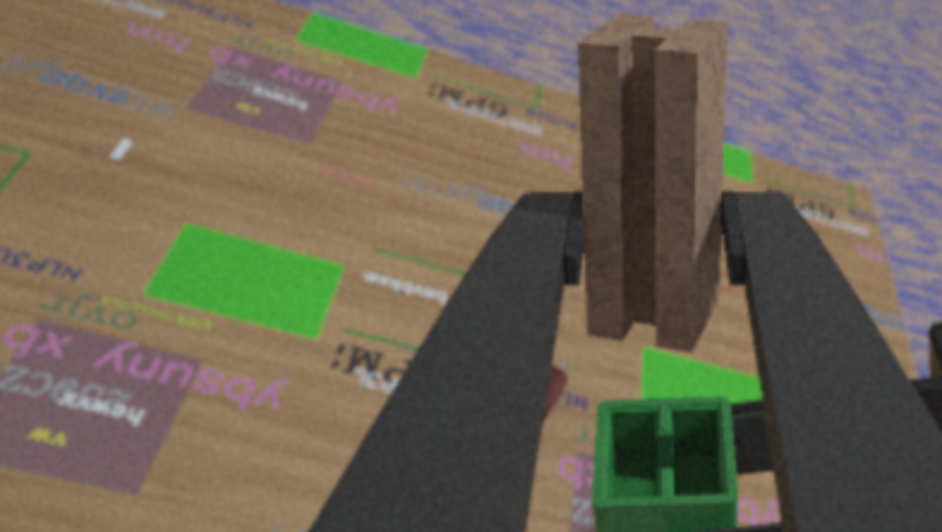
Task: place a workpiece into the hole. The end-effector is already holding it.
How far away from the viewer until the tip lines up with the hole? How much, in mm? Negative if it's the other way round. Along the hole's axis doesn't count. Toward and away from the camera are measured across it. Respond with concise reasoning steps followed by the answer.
Tip at (655, 317), hole at (664, 448)
Gap along the axis ≈ 25.7 mm
Pushed straight in, it lands at (662, 437)
Its miss has a component of 10.9 px away from the viewer
Scale that way ≈ 4.66 px/mm
Offset = 10.9 / 4.66 = 2.3 mm
So: -2.3

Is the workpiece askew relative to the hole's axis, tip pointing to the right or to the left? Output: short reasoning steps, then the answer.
Tip at (655, 317)
30 mm back along its center line: (655, 127)
If it were straight, that would be at (645, 143)
The difference has a component of 11.5 px to the right
At about 7.45 px/mm, that's 11.5 / 7.45 = 1.5 mm
Its tail end leans asin(1.5 / 30) = 3° that way, so its tip points to the left
So: left

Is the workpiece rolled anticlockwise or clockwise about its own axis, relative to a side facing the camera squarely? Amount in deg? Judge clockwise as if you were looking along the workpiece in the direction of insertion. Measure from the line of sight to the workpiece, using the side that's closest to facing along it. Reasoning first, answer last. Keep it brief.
Across its tip, its midline runs from (605, 309) to (706, 325)
Square to the camera, that would run from (602, 317) to (708, 317)
So it's rolled about 17° clockwise
So: clockwise, 17 deg

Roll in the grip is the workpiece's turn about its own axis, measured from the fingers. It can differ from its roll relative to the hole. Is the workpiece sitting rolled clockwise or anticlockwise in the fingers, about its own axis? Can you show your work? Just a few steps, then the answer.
Across its tip, its midline runs from (605, 309) to (706, 325)
Square in the fingers, that would run from (602, 317) to (708, 317)
So it's rolled about 17° clockwise
So: clockwise

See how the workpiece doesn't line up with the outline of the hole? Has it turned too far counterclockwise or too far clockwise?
clockwise

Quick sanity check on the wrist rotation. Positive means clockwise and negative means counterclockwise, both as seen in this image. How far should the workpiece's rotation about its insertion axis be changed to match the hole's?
-17°

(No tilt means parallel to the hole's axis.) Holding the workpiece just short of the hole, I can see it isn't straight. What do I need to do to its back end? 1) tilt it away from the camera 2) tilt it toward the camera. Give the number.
2

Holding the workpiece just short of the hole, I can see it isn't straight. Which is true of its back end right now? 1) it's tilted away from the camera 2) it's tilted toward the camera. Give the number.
1
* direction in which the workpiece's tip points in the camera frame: [0.00, 0.91, 0.42]
